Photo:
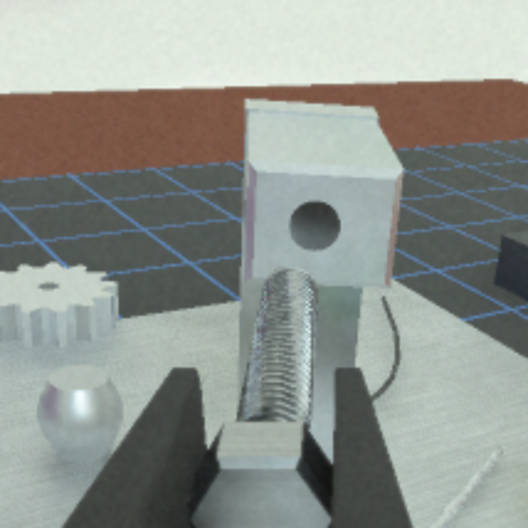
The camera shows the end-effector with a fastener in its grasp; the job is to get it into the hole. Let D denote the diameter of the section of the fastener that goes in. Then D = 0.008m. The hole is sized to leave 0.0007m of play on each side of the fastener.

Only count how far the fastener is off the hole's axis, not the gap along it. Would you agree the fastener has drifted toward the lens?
Yes
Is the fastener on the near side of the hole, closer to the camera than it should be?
Yes
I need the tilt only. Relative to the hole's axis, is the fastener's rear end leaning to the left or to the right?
left
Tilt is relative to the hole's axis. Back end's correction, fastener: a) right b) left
a
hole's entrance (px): (314, 226)
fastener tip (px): (291, 291)
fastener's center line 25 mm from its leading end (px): (280, 373)
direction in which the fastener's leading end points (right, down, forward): [0.00, -0.49, 0.87]
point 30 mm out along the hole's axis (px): (326, 286)
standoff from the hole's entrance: 42 mm
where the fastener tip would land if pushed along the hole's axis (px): (282, 204)
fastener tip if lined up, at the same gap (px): (332, 317)
